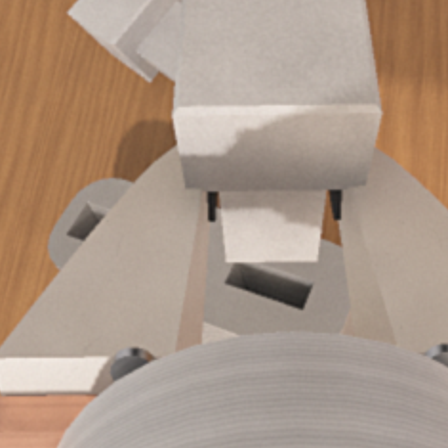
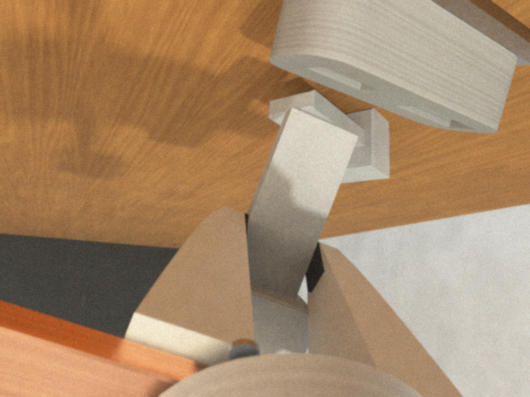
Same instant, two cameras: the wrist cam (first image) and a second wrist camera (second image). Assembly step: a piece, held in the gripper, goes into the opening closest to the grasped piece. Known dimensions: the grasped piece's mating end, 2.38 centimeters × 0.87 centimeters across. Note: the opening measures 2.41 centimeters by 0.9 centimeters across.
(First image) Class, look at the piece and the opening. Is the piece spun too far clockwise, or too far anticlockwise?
anticlockwise
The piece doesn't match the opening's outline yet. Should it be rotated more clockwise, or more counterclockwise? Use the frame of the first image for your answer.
It should be rotated more clockwise.
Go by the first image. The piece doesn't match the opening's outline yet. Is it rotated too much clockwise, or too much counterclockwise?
It's rotated too much counterclockwise.
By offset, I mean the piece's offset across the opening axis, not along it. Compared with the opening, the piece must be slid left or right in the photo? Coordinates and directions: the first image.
Left
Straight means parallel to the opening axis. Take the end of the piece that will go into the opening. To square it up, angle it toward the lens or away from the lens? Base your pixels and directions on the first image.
Toward the lens
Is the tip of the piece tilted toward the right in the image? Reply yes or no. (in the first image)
no
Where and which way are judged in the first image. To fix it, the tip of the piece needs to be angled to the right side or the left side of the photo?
It needs to be angled to the right side.
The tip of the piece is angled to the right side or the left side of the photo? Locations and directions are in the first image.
It is angled to the left side.
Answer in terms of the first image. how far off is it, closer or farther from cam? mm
farther, 1.8 mm
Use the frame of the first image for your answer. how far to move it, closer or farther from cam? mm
closer, 1.8 mm
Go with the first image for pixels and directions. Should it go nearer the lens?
Yes
